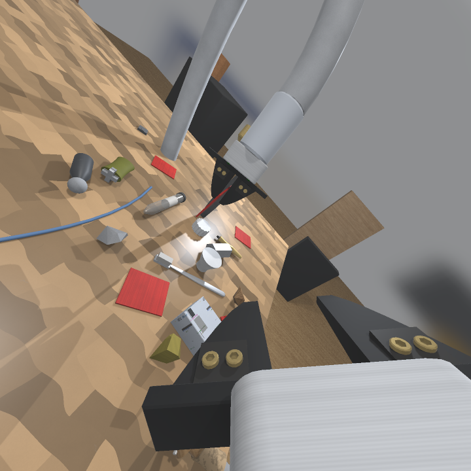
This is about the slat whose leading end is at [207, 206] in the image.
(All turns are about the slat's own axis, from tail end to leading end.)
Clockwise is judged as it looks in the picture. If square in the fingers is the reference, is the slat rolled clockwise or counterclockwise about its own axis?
Clockwise
